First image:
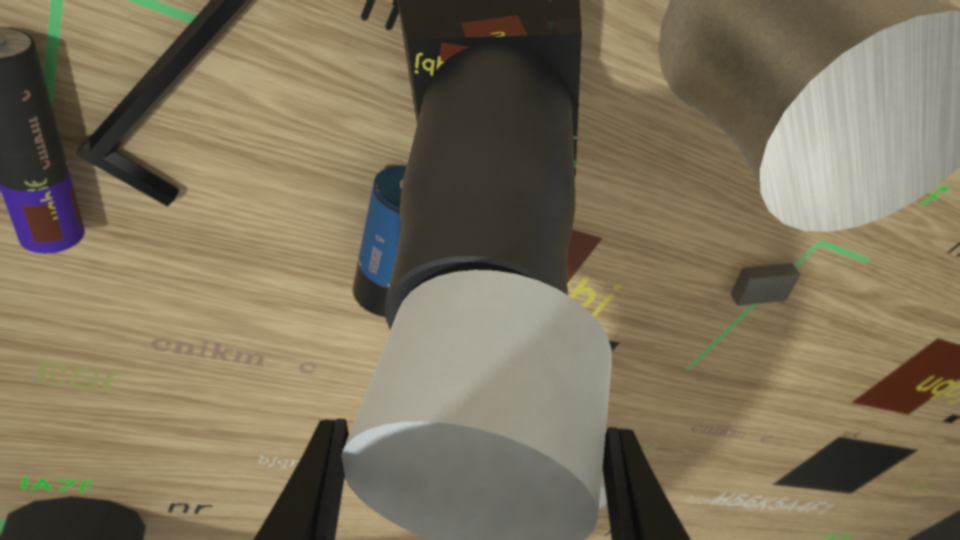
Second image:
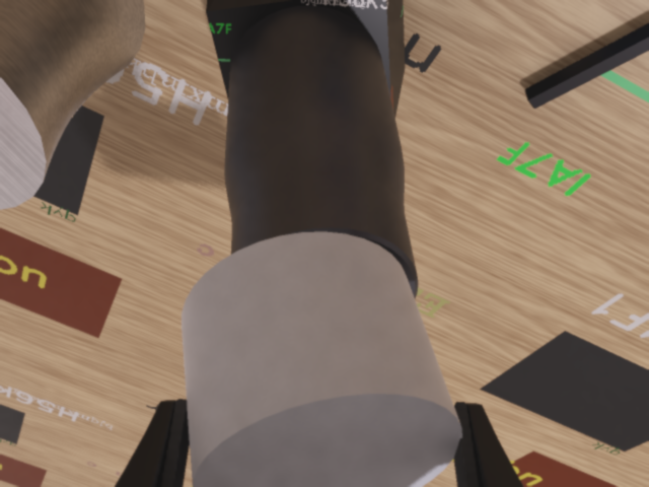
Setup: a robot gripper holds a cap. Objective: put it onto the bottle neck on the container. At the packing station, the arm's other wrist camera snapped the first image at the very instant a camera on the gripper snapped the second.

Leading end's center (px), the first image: (501, 347)
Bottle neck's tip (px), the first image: (475, 324)
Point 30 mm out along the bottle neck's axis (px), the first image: (460, 469)
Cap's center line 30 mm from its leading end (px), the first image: (465, 495)
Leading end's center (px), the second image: (297, 311)
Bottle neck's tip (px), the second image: (324, 297)
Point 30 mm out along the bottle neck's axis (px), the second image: (336, 447)
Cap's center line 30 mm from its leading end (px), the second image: (330, 468)
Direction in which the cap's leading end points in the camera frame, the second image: [-0.19, -0.72, 0.67]
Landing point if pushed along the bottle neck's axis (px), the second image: (296, 294)
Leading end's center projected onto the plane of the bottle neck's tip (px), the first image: (502, 330)

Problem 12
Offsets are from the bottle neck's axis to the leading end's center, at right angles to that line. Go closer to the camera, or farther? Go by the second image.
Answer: Farther.

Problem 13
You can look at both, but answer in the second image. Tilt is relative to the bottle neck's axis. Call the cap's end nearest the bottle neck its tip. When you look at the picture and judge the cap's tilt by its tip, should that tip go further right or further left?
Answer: The tip should go further right.

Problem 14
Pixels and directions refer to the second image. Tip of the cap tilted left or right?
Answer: Left

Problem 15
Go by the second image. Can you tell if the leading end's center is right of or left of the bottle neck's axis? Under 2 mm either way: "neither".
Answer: Left

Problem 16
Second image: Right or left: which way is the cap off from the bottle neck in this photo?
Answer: It's off to the left.

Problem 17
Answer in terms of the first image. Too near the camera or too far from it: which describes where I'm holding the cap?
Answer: Too far from it.

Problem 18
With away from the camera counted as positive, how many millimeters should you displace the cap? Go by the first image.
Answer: -1.3 mm
